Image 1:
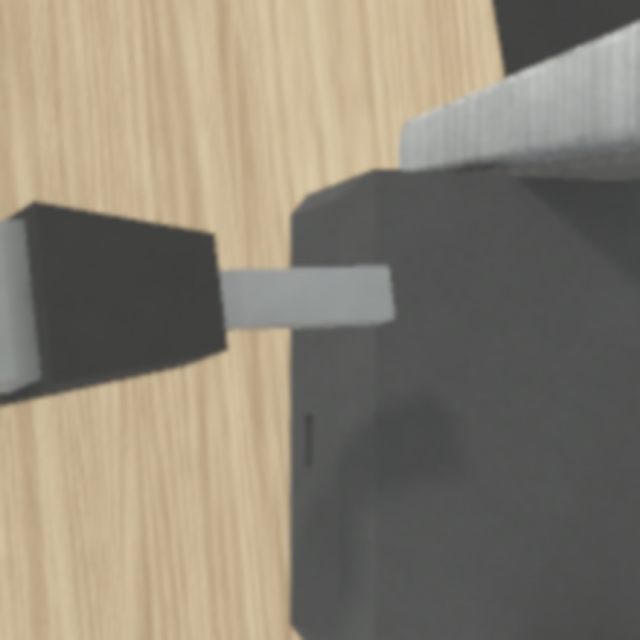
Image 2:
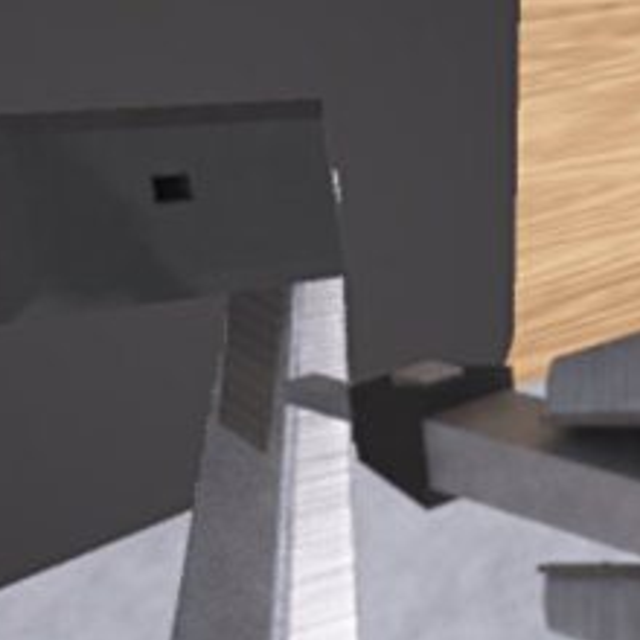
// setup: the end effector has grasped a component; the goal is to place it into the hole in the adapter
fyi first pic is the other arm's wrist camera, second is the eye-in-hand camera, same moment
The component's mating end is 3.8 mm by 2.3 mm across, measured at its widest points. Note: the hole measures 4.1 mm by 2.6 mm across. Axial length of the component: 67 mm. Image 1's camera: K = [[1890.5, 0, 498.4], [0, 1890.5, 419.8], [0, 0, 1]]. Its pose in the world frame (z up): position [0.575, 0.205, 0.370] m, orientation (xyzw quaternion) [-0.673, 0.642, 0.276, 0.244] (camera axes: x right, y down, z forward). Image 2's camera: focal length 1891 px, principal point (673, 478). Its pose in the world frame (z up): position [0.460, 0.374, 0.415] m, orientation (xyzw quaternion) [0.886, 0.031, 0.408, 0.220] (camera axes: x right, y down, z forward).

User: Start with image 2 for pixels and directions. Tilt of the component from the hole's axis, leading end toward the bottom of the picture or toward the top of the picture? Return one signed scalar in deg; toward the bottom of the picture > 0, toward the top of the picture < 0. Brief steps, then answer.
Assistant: Leading end at (298, 387)
30 mm back along its center line: (490, 443)
If it were straight, that would be at (501, 377)
The difference has a component of 63.7 px toward the bottom of the picture
At about 11.09 px/mm, that's 63.7 / 11.09 = 5.7 mm
Its tail end leans asin(5.7 / 30) = 11° that way, so its leading end points toward the top of the picture
So: -11

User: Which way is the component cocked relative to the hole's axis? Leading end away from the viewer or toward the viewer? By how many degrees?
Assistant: Away, 4°

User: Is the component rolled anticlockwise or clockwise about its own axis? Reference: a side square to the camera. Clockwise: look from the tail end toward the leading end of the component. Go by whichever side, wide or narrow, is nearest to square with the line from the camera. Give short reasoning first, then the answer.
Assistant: Across its leading end, its midline runs from (297, 376) to (300, 398)
Square to the camera, that would run from (302, 376) to (295, 398)
So it's rolled about 29° anticlockwise
So: Anticlockwise

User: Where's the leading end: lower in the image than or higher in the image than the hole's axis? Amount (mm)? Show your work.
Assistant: Leading end at (298, 387), hole at (172, 187)
Gap along the axis ≈ 0.5 mm
Pushed straight in, it lands at (295, 387)
Its miss has a component of 212.0 px toward the bottom of the picture
Scale that way ≈ 10.28 px/mm
Offset = 212.0 / 10.28 = 20.6 mm
So: Lower, 20.6 mm

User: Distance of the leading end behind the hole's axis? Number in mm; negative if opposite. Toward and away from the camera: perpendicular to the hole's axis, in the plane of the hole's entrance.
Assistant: 11.1

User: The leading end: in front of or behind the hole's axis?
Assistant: Behind

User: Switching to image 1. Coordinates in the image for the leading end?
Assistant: (384, 295)

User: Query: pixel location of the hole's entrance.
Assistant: (307, 441)

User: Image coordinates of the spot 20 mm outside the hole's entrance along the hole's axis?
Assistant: (61, 442)

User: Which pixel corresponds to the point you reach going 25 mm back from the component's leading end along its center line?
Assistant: (48, 306)

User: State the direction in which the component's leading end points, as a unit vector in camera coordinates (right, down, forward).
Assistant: [0.83, -0.06, 0.55]

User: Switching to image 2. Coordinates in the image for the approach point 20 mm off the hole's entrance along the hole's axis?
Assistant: (300, 164)

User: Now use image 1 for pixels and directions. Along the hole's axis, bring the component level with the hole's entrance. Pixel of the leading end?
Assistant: (391, 295)

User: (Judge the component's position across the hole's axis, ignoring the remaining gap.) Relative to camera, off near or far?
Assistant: Near

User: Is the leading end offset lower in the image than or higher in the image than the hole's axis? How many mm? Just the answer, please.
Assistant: Higher, 11.2 mm

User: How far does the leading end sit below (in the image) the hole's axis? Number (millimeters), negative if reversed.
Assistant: -11.2
